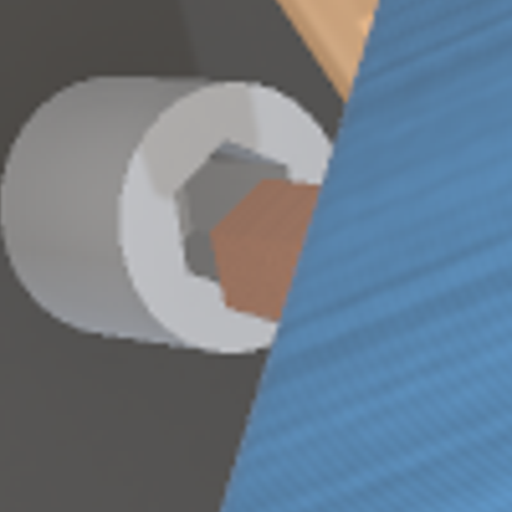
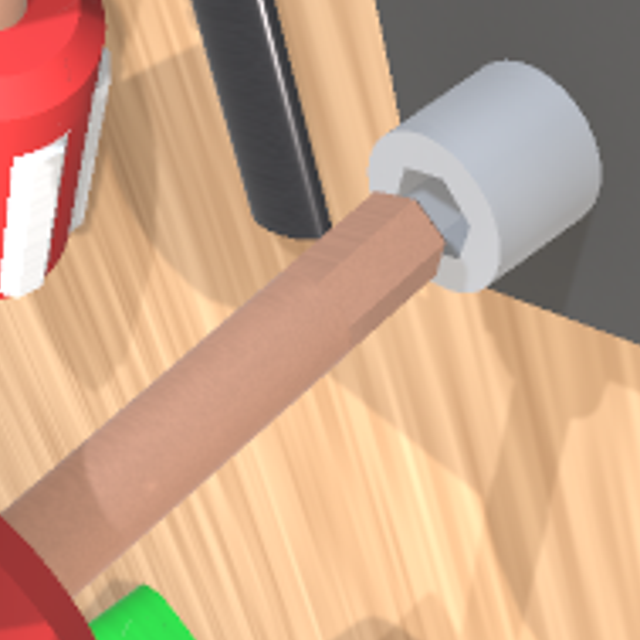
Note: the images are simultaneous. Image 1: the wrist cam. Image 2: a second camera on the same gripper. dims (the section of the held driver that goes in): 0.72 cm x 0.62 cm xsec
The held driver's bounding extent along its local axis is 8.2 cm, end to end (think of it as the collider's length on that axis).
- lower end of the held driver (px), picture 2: [410, 229]

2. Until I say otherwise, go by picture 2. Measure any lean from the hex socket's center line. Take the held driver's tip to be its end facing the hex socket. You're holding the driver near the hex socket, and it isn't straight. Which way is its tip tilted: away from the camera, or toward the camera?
away

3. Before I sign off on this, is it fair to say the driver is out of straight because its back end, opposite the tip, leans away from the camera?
No
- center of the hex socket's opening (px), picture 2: [431, 213]
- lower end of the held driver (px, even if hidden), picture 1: [271, 252]
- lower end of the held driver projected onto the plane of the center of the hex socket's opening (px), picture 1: [232, 248]
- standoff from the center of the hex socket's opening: 3.0 mm
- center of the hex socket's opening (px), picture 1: [238, 218]
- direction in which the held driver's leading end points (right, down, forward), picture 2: [0.73, -0.64, 0.24]

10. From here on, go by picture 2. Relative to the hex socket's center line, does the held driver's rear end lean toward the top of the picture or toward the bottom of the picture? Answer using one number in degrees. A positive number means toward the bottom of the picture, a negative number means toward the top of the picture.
5

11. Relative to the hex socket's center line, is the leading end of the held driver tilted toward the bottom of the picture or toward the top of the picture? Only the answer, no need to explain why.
up
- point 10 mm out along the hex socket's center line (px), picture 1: [376, 232]

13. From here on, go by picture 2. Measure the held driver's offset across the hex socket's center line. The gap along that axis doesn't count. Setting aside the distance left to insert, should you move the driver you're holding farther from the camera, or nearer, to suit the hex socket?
Farther

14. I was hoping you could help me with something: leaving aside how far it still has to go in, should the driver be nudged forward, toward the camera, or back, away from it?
back
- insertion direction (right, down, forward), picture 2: [0.79, -0.57, 0.22]
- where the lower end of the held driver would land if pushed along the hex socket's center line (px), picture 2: [441, 207]
